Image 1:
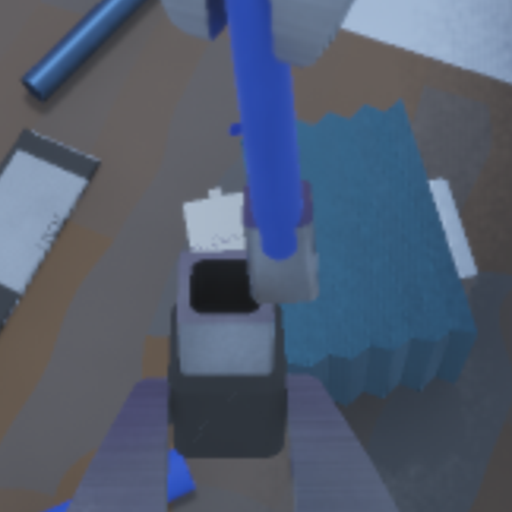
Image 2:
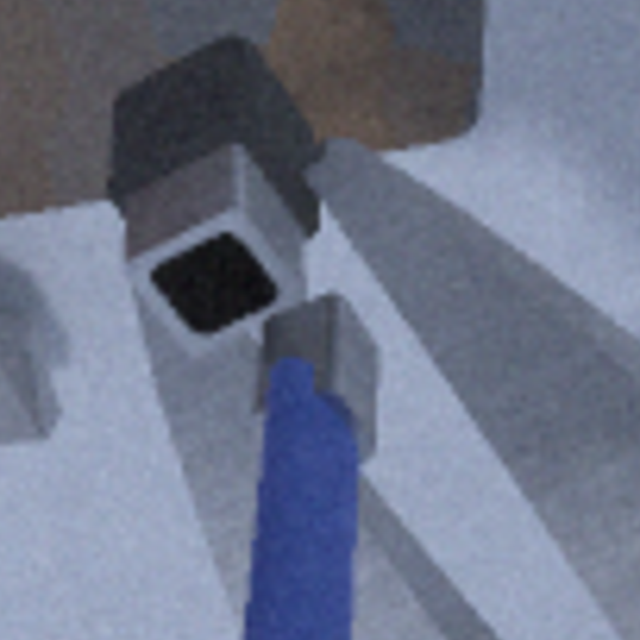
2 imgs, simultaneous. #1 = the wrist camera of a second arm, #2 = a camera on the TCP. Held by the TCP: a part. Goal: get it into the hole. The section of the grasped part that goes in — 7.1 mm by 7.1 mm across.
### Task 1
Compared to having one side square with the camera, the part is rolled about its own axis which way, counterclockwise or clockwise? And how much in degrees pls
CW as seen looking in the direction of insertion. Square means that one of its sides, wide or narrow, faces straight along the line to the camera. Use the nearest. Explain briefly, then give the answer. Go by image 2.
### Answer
Across its tip, its midline runs from [278, 351] to [363, 320]
Square to the camera, that would run from [272, 331] to [368, 339]
So it's rolled about 31° counterclockwise
Answer: 31° counterclockwise
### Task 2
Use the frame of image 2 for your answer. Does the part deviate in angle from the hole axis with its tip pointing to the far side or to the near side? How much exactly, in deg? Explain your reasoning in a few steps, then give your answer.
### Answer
Tip at [320, 335]
20 mm back along its center line: [306, 535]
If it were straight, that would be at [335, 533]
The difference has a component of 2.1 px to the far side
At about 11.16 px/mm, that's 2.1 / 11.16 = 0.2 mm
Its rear end leans asin(0.2 / 20) = 1° that way, so its tip points to the near side
Answer: 1° to the near side
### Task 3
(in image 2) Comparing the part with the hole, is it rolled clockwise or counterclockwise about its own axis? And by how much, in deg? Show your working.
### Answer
Across its tip, its midline runs from [278, 351] to [363, 320]
Matched to the hole, that would run from [279, 352] to [362, 318]
So it's rolled about 2° clockwise
Answer: 2° clockwise
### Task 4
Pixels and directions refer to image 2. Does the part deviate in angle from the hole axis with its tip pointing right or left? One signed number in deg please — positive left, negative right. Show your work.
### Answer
Tip at [320, 335]
20 mm back along its center line: [306, 535]
If it were straight, that would be at [335, 533]
The difference has a component of 29.6 px left
At about 15.27 px/mm, that's 29.6 / 15.27 = 1.9 mm
Its rear end leans asin(1.9 / 20) = 5° that way, so its tip points right
Answer: -5
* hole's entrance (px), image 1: [225, 285]
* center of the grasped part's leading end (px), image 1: [285, 278]
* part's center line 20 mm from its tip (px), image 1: [269, 132]
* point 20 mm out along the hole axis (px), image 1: [221, 154]
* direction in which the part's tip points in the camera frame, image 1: [0.12, 0.85, 0.52]
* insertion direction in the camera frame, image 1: [0.03, 0.83, 0.56]
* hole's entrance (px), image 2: [215, 284]
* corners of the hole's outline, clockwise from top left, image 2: [142, 271], [233, 226], [287, 298], [198, 341]
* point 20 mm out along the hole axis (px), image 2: [216, 468]
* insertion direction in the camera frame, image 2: [-0.01, -0.50, 0.86]
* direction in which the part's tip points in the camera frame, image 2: [0.08, -0.51, 0.85]
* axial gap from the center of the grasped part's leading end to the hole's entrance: 5.9 mm
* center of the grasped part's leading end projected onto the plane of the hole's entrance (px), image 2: [316, 286]
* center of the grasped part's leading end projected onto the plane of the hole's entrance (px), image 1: [284, 315]
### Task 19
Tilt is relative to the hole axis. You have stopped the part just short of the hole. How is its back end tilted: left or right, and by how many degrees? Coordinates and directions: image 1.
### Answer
Left, 5°
